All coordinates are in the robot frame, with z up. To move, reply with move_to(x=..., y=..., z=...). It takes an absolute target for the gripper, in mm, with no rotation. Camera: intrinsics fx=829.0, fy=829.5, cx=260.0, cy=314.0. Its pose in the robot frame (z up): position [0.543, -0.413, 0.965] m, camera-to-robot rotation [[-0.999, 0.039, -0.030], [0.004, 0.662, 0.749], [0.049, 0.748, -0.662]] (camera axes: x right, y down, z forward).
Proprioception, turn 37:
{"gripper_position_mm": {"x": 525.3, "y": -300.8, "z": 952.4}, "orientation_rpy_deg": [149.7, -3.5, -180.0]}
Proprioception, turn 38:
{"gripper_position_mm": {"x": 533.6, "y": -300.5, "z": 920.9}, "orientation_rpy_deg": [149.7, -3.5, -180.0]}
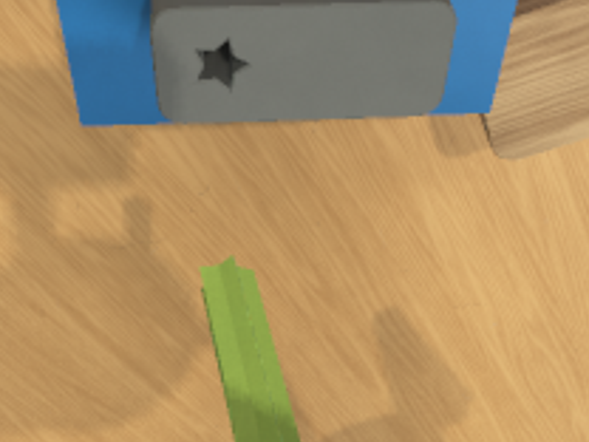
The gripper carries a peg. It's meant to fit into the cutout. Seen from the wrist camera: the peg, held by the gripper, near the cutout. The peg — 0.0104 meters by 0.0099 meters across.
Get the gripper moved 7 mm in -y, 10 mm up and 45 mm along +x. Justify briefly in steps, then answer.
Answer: Now at {"x": 533.6, "y": -300.5, "z": 920.9}
Move by {"x": 45.0, "y": -7.0, "z": 10.0}
x: 533.6 + 45.0 = 578.6
y: -300.5 - 7.0 = -307.5
z: 920.9 + 10.0 = 930.9
Answer: move_to(x=578.6, y=-307.5, z=930.9)
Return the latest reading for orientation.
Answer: [149.7, -3.5, -180.0]
